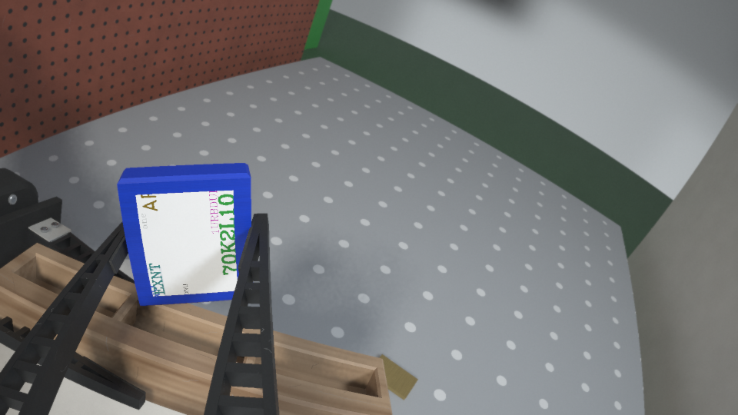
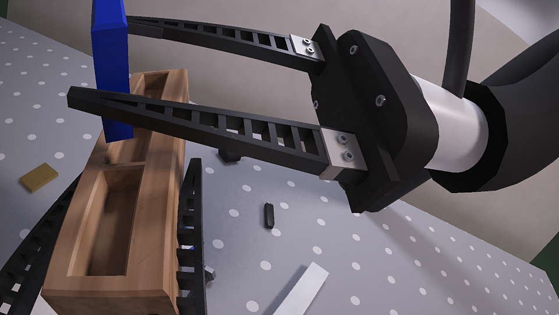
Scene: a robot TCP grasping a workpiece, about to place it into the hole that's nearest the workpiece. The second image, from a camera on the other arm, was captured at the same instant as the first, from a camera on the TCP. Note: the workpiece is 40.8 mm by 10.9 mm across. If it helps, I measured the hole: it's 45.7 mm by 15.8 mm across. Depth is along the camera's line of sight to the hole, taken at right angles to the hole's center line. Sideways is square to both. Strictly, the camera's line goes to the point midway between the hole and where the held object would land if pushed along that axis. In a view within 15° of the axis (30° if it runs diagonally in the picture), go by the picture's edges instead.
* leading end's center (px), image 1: (196, 295)
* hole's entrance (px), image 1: (186, 329)
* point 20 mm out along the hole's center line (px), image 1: (194, 283)
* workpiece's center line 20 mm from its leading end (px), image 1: (190, 248)
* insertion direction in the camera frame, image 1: [-0.34, 0.90, 0.26]
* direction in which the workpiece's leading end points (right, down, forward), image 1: [-0.12, 0.89, 0.44]
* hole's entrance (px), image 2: (133, 130)
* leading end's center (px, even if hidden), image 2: (114, 108)
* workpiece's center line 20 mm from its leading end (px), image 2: (110, 68)
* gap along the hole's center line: 11.1 mm
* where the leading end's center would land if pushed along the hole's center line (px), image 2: (119, 131)
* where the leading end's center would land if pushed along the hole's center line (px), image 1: (192, 319)

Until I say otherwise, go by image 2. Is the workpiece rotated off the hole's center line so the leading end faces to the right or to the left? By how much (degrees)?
4 deg left

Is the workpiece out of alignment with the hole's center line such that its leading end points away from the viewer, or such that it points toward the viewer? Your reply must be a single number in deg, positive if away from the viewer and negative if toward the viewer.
+16

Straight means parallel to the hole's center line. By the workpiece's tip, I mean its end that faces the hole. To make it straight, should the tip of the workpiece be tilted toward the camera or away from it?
The tip should be tilted 16° toward the camera.

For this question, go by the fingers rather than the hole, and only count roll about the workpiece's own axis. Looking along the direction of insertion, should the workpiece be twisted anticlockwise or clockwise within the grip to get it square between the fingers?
clockwise

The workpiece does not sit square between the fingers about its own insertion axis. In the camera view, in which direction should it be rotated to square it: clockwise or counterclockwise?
Clockwise

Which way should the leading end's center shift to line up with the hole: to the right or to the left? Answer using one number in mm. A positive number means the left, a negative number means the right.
-6.3

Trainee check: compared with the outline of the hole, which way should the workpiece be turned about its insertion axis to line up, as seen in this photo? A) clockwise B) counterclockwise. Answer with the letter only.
A

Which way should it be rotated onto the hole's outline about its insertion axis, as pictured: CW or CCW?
CW
